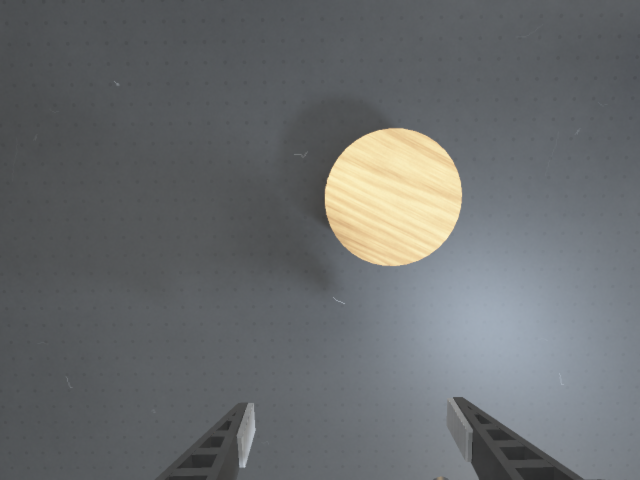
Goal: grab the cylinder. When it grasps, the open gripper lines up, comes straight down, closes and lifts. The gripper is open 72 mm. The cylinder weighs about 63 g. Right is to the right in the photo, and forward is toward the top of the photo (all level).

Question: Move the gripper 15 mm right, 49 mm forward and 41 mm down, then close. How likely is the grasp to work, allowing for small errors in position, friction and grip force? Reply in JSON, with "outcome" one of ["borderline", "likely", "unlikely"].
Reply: {"outcome": "unlikely"}

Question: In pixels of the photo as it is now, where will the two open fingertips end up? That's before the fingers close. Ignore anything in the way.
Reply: [299, 266] and [452, 262]

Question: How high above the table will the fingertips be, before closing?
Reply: 32 mm

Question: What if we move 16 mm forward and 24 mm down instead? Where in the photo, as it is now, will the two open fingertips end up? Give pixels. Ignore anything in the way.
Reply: [264, 346] and [429, 342]

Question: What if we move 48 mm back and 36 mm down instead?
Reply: [270, 460] and [416, 457]

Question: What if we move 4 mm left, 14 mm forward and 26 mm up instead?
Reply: [222, 427] and [464, 421]

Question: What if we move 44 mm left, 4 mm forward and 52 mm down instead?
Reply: [189, 345] and [328, 342]

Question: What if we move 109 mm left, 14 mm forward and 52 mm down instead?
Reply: [62, 328] and [200, 324]

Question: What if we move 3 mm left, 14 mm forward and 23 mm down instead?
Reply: [257, 352] and [423, 348]

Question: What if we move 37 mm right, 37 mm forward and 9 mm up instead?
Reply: [356, 332] and [570, 326]
